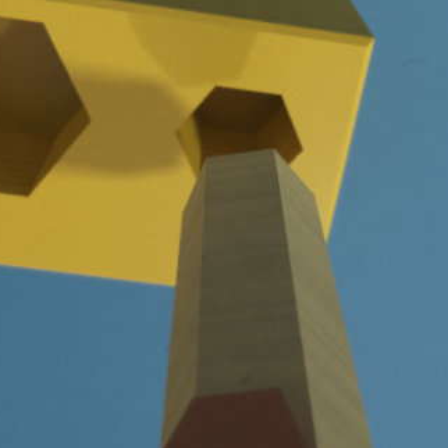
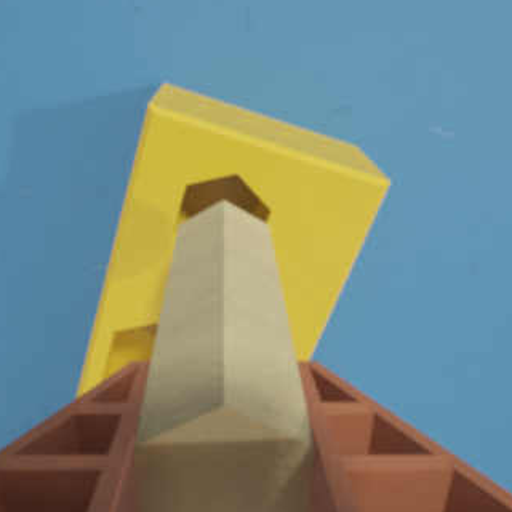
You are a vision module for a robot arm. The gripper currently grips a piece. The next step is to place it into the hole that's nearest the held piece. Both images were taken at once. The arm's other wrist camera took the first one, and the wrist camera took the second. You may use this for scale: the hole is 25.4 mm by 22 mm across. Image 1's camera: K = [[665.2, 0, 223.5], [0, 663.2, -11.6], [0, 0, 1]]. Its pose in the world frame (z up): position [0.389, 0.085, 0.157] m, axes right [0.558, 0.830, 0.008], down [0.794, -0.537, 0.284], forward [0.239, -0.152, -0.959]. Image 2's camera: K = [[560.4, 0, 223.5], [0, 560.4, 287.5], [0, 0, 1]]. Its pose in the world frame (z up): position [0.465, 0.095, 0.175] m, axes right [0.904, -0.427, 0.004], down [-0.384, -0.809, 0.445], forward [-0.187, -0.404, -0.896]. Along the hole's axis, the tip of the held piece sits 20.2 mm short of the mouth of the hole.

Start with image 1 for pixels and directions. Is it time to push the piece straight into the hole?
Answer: Not yet. Twist the piece 17.6° clockwise, as seen from its tail end. Then slide it straight in.
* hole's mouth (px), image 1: [239, 141]
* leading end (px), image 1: [248, 204]
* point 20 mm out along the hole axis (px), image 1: [243, 201]
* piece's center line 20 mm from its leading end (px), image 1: [253, 290]
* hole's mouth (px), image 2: [221, 221]
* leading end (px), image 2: [223, 248]
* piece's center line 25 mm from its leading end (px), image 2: [223, 303]
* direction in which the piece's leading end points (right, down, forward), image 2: [0.00, -0.45, 0.89]
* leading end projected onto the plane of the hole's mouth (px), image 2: [223, 218]
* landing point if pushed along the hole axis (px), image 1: [243, 142]
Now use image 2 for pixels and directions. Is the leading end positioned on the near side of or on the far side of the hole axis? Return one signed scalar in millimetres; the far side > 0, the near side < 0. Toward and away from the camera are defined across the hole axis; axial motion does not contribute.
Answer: -0.8
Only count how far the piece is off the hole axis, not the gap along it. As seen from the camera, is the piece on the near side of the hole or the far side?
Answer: near
